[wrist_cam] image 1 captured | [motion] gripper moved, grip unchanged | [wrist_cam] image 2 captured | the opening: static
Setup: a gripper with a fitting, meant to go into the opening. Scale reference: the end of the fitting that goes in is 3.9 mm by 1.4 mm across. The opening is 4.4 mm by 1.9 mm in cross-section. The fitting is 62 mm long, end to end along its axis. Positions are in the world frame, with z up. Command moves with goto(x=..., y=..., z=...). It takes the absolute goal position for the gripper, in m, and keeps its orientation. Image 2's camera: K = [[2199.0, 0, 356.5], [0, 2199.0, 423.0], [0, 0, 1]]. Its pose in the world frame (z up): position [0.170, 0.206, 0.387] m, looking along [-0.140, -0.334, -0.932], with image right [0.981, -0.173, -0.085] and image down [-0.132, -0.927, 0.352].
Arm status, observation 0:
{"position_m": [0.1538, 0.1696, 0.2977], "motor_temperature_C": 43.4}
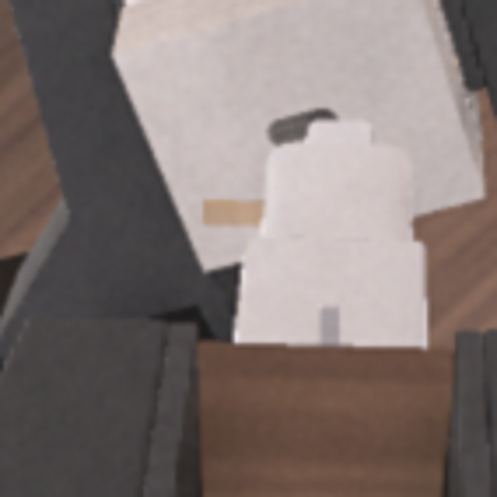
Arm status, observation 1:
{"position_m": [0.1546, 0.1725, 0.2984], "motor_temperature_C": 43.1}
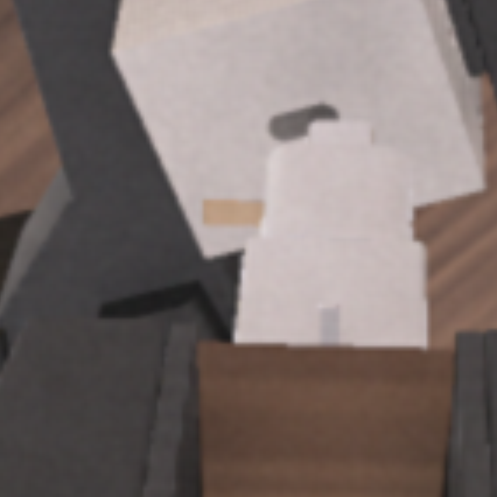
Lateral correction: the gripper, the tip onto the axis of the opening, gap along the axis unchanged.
goto(x=0.1520, y=0.1715, z=0.2980)
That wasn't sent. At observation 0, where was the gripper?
[0.1538, 0.1696, 0.2977]
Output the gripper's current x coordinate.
0.1546 m
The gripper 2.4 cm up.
goto(x=0.1546, y=0.1725, z=0.3224)
